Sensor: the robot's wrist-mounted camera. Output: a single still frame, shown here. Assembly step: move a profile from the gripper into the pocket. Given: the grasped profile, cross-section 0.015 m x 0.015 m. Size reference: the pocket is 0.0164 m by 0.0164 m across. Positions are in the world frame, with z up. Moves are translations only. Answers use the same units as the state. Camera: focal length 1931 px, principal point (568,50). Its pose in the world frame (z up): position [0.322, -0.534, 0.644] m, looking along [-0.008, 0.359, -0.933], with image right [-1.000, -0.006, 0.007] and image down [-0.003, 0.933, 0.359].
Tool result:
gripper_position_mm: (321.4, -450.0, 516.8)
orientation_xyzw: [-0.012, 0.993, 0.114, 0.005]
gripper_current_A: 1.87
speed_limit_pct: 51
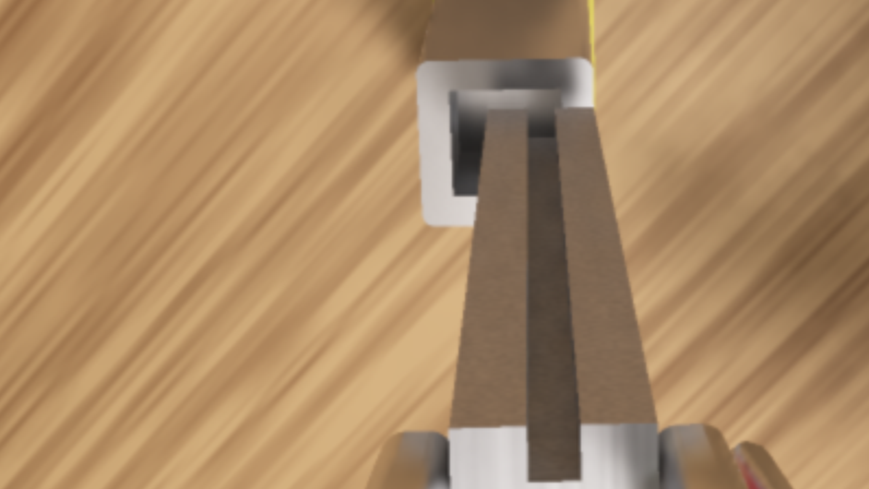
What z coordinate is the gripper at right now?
516.8 mm
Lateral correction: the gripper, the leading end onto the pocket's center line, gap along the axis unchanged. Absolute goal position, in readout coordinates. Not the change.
(326.7, -449.3, 516.8)
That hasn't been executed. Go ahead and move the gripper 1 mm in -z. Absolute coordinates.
(321.4, -450.0, 515.8)
